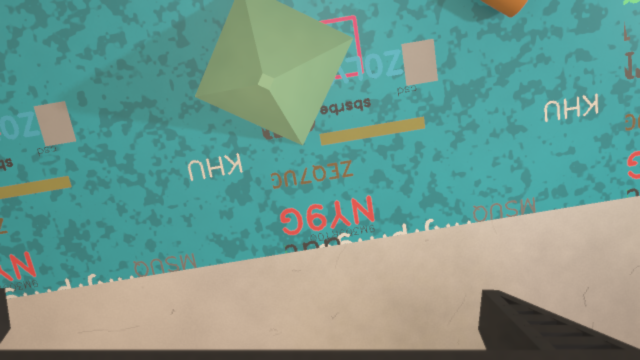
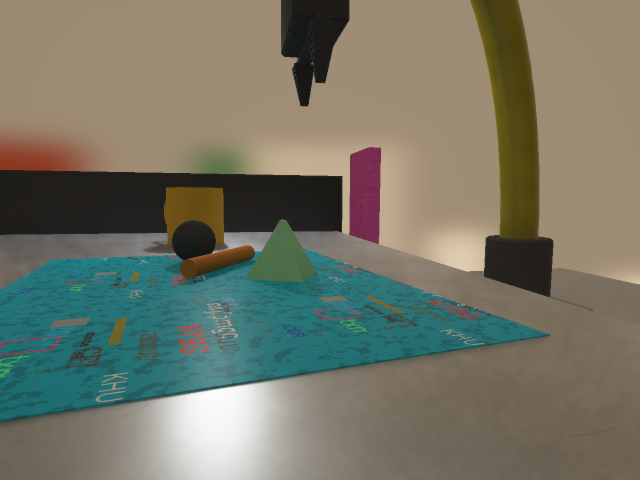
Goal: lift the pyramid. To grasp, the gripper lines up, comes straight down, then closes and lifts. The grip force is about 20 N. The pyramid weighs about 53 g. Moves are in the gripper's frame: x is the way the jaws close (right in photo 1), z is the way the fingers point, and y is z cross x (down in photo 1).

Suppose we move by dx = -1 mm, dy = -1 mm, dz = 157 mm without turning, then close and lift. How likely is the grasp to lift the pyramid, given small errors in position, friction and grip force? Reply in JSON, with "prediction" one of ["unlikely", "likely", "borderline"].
{"prediction": "unlikely"}

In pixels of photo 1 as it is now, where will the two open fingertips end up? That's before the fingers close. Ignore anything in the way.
(179, 130) and (376, 133)

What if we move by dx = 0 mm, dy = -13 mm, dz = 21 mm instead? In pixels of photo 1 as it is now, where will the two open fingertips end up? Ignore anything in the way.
(49, 204) and (457, 208)

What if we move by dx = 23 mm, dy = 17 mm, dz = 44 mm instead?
(186, 285) and (512, 286)

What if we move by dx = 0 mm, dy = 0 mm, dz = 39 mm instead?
(84, 231) and (434, 234)
